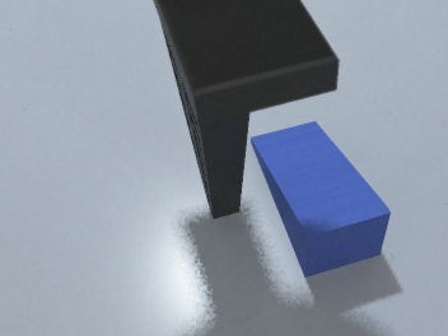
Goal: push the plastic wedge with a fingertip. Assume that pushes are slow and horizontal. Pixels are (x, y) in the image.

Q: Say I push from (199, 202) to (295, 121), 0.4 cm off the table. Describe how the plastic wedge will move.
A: It slides, and turns clockwise by about 30° (seen from above).
